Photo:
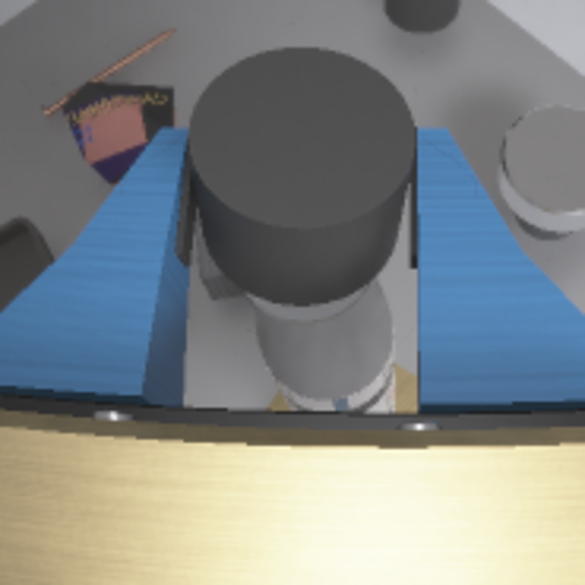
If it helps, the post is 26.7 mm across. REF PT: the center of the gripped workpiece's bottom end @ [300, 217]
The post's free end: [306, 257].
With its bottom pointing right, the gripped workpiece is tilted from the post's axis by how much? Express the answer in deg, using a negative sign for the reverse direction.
-8
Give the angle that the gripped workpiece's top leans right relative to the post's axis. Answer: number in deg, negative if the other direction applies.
+8
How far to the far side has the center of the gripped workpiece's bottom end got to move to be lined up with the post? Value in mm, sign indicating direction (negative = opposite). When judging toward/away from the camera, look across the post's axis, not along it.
+4.6
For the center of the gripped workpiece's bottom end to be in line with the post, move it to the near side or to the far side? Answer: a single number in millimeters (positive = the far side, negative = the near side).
+4.6
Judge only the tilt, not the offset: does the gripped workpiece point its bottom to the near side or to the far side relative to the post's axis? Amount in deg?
4° to the near side
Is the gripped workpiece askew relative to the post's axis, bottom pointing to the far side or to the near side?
Near side
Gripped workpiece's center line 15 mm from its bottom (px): [301, 164]
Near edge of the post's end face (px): [321, 318]
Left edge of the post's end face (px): [241, 272]
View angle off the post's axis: 24°
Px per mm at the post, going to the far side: 4.8
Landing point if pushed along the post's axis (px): [314, 277]
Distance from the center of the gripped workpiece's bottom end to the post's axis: 4.6 mm
